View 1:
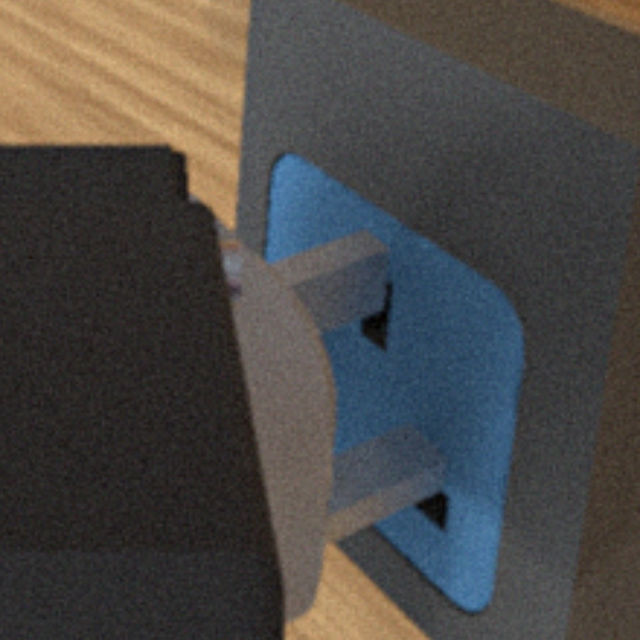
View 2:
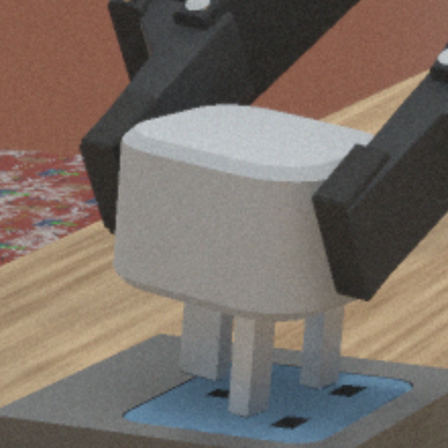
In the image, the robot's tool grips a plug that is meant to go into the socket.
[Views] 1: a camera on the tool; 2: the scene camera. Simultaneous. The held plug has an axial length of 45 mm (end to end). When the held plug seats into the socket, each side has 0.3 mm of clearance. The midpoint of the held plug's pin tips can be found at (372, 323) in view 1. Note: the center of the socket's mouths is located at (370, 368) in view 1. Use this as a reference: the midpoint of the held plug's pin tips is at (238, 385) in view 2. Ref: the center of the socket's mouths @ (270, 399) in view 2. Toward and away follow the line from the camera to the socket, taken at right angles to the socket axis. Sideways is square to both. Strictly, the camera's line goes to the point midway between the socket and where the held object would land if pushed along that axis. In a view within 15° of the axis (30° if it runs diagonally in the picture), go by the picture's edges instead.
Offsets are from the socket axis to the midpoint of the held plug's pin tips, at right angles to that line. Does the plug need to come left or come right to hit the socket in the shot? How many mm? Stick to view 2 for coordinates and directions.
Right, 5.4 mm
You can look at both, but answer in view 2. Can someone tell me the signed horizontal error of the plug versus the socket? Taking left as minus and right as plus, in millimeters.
-5.4 mm
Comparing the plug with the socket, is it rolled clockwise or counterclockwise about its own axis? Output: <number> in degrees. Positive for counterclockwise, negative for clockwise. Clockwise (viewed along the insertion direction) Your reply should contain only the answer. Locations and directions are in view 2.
-6.4
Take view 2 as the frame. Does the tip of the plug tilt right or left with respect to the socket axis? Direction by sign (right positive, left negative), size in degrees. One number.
-5.2
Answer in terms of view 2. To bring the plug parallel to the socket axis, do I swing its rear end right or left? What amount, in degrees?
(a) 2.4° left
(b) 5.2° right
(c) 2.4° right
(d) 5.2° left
d
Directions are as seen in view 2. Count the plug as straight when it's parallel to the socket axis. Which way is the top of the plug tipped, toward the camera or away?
toward
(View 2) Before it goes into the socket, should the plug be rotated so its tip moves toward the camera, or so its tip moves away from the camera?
It should be rotated so its tip moves toward the camera.
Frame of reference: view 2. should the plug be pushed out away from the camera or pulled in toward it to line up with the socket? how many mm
pulled in toward the camera, 4.3 mm
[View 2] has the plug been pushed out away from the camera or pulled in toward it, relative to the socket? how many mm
pushed out away from the camera, 4.3 mm
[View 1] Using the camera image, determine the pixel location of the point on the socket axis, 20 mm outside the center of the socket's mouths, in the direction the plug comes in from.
(220, 415)
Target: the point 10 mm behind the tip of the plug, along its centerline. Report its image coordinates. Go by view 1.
(297, 353)
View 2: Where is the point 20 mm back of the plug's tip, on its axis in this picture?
(247, 275)
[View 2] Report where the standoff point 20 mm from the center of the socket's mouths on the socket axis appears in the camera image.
(268, 287)
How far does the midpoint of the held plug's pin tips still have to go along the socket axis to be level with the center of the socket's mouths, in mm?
1.5 mm
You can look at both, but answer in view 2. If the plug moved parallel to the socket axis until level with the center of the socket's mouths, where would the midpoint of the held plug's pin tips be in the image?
(238, 393)
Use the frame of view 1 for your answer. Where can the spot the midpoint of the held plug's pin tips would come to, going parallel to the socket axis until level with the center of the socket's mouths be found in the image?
(383, 320)
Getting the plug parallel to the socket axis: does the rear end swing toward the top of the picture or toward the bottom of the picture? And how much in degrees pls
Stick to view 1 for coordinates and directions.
Up, 4.7°
